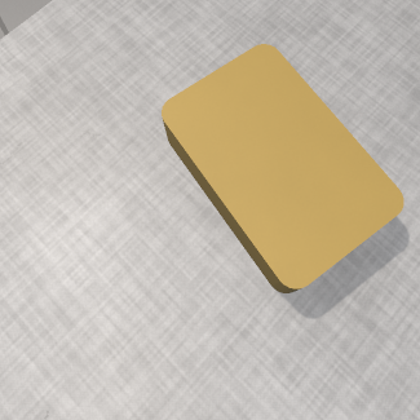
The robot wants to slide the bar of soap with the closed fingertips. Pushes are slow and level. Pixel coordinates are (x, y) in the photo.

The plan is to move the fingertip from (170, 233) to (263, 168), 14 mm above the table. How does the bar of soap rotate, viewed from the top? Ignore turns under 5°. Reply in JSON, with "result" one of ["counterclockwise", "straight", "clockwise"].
{"result": "straight"}
